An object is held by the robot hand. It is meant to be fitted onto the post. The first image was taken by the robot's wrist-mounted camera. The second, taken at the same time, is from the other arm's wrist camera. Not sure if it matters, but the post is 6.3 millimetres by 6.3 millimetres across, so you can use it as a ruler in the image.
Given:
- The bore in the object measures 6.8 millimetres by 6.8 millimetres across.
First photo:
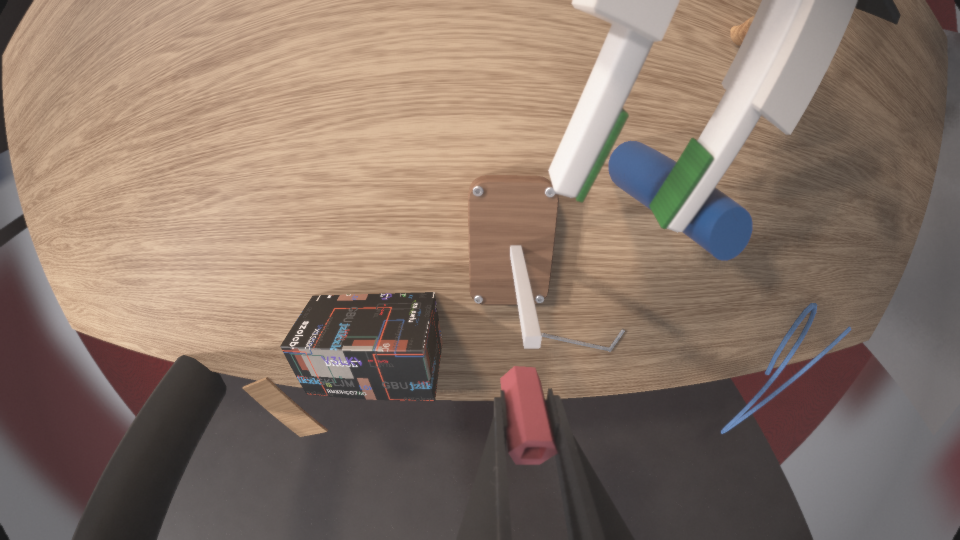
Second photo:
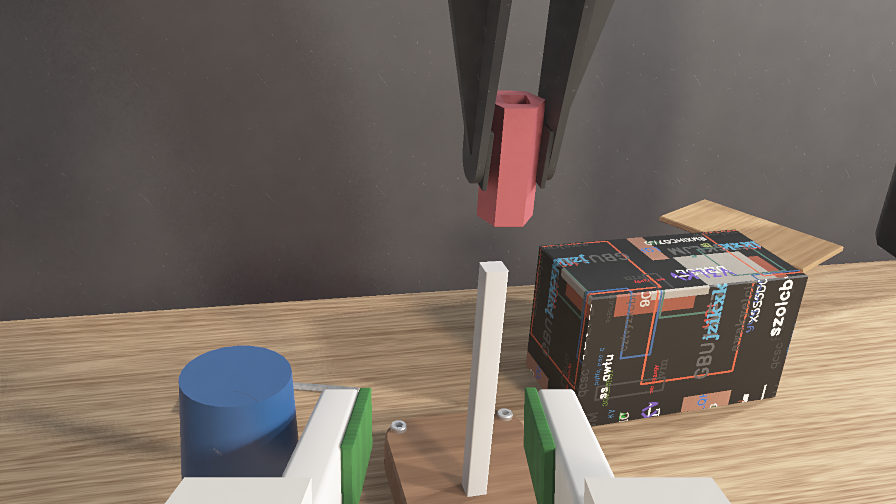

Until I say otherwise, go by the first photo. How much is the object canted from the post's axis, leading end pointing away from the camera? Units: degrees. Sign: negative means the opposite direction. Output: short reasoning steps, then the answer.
If it were straight, the object would be seen about 49° from end-on
It's seen about 45° from end-on
Its rear end leans 49 - 45 = 4° toward the camera, so its leading end points away from the camera
Final answer: 4

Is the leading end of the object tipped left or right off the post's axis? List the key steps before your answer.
Leading end at (520, 379)
30 mm back along its center line: (532, 444)
If it were straight, that would be at (528, 449)
The difference has a component of 4.4 px right
At about 3.23 px/mm, that's 4.4 / 3.23 = 1.4 mm
Its rear end leans asin(1.4 / 30) = 3° that way, so its leading end points left
Final answer: left

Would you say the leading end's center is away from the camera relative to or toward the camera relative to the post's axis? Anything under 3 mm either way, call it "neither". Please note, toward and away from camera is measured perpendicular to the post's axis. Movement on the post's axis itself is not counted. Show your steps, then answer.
The first photo: leading end at (520, 379), post at (532, 342)
The second photo: leading end at (504, 215), post at (493, 266)
Let g be the gap along the axis, d the offset away from the first photo's camera, and s the offset to the right in the first photo
s ≈ -6.5 mm
In the first photo it looks 12.9 mm out along the axis: 0.69 g + 0.72 d + 0.03 s = 12.9
In the second photo it looks 14.1 mm out along the axis: 0.9 g + 0.37 d - 0.22 s = 14.1
Solving: g = 10.9 mm, d = 7.7 mm
Final answer: away

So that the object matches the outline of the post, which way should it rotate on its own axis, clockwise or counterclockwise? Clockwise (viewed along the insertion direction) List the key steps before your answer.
Across its leading end, its midline runs from (501, 378) to (539, 380)
Matched to the post, that would run from (501, 380) to (539, 378)
So it's rolled about 9° clockwise
Final answer: counterclockwise

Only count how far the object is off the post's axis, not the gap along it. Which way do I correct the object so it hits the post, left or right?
right

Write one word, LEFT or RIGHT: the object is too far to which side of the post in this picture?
LEFT
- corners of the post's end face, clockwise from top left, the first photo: (525, 336), (541, 336), (540, 348), (523, 348)
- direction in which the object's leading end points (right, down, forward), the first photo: [-0.03, -0.43, 0.90]
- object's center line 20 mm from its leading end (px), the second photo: (511, 148)
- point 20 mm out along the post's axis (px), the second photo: (500, 197)
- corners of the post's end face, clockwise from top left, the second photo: (479, 262), (501, 260), (508, 271), (486, 272)
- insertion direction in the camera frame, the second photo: [-0.06, 0.91, 0.42]
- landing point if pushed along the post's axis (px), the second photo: (501, 252)
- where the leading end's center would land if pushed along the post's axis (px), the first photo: (518, 358)
